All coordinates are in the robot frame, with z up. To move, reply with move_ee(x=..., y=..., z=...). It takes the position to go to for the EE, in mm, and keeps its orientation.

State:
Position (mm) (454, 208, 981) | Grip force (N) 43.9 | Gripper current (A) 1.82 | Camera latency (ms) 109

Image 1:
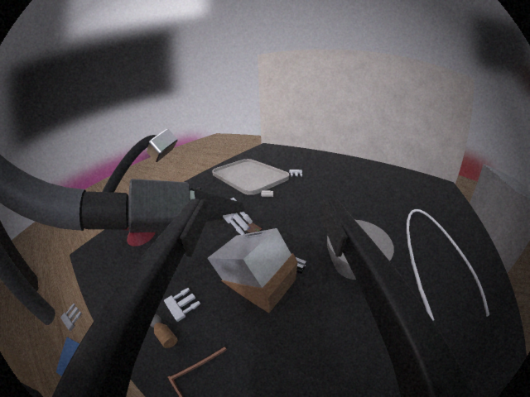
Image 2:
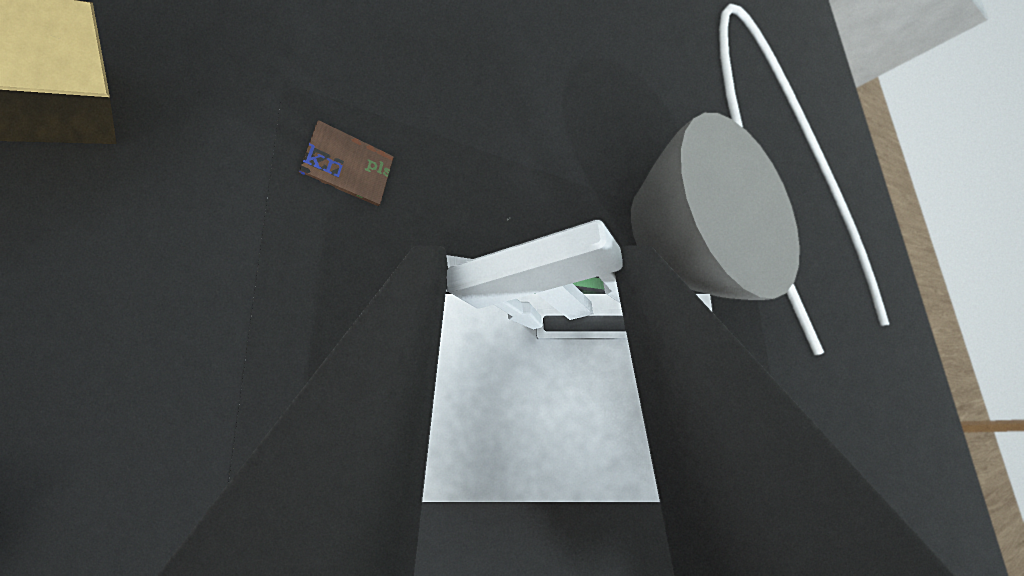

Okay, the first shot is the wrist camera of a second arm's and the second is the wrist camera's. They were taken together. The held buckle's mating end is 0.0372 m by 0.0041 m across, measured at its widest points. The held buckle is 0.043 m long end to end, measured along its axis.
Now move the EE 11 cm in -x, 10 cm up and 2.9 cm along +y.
move_ee(x=344, y=237, z=1081)
